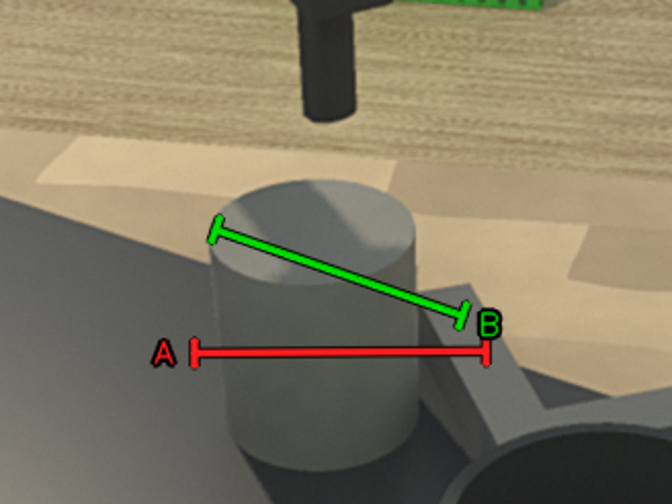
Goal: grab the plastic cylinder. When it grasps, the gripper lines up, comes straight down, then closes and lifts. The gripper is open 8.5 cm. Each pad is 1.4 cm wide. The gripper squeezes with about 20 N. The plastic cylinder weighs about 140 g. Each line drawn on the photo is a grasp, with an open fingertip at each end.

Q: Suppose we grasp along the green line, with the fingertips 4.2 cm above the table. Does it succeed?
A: Yes.
